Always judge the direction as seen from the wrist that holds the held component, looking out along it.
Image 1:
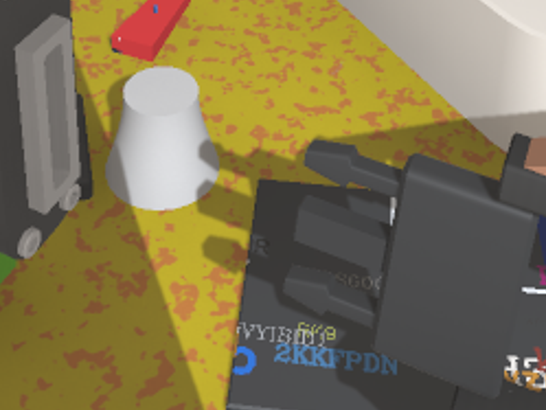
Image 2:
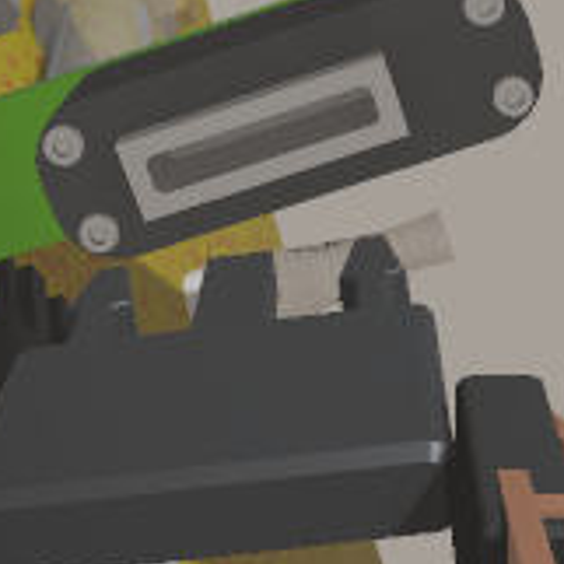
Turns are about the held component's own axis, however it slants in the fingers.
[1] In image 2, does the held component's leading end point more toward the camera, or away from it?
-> away
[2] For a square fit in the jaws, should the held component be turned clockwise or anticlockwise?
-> clockwise
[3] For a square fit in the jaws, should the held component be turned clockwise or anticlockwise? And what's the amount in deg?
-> clockwise, 8 degrees
